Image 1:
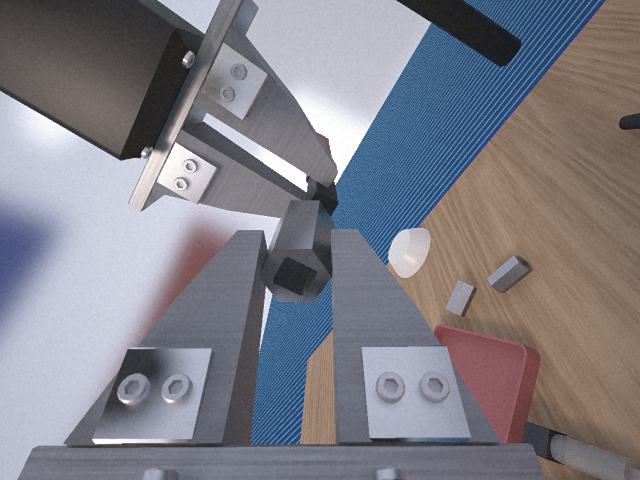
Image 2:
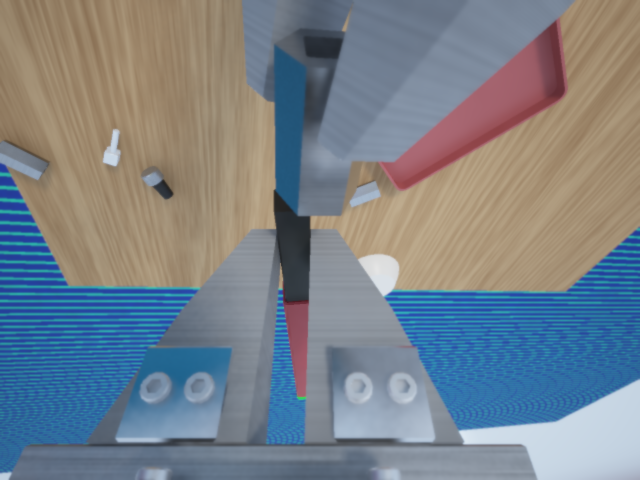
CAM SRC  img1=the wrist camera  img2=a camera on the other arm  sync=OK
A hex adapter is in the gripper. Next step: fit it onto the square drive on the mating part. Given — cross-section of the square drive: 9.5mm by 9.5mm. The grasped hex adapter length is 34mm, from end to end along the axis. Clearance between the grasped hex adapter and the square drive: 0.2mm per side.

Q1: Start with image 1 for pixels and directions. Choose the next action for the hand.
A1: Tilt the hex adapter's back end 4° right and 4° towards the camera, pivoting on its leading end. Move the hex adapter 5.6 mm right and 4.4 mm towards the camera. Then slide it straight on.
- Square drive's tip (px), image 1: (321,207)
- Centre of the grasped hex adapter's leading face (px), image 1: (306,222)
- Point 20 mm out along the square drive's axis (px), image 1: (322,229)
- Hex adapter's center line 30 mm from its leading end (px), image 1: (296,269)
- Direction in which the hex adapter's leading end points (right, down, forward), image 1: [0.06, -0.48, 0.87]
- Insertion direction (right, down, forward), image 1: [-0.01, -0.43, 0.90]
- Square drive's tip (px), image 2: (291,199)
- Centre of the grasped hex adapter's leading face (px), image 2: (316,191)
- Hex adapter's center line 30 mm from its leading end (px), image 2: (329,69)
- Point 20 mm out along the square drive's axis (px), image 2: (285,131)
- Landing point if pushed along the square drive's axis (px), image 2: (316,205)
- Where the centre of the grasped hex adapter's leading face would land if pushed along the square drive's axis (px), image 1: (306,218)
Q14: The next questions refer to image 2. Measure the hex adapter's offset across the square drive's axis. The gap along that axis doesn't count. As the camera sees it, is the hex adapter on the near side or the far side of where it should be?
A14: the near side
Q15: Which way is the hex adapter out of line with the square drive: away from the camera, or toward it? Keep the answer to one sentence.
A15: It is out of line toward the camera.
